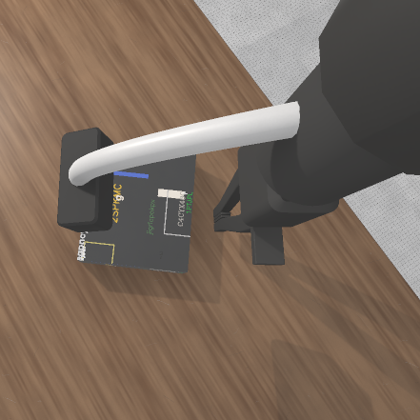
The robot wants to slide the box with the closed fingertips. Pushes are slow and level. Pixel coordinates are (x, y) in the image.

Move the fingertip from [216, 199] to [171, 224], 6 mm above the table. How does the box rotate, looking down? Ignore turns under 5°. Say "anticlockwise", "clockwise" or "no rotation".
clockwise
